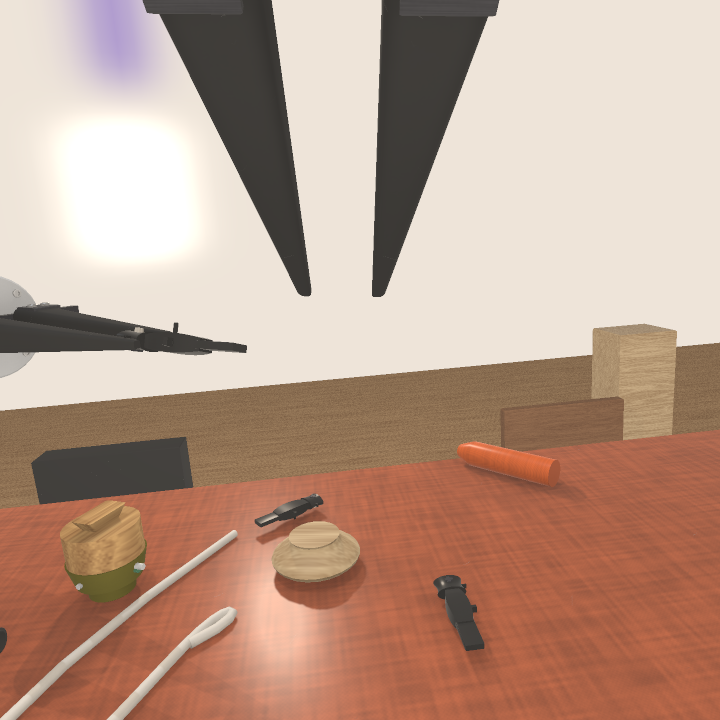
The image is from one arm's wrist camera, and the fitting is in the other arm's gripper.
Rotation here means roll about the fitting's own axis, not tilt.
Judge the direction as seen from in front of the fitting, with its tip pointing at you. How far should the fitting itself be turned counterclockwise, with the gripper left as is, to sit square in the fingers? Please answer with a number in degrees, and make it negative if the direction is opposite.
17
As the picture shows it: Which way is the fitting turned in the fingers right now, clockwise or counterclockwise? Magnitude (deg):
Clockwise, 17°
